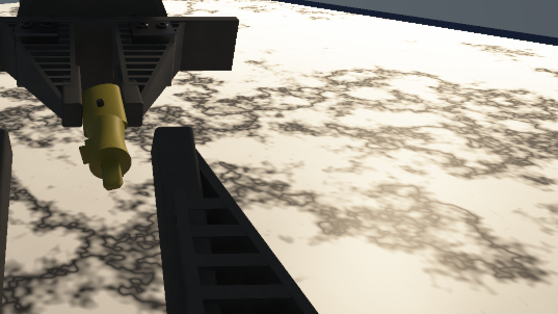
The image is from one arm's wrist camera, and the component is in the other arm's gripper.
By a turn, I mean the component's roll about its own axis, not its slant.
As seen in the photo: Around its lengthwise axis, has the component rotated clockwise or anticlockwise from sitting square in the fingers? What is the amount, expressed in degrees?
Anticlockwise, 15 degrees

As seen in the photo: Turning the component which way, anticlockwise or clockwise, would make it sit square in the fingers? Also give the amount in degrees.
Clockwise, 15 degrees

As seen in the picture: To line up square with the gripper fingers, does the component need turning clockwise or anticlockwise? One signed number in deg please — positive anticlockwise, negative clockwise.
-15
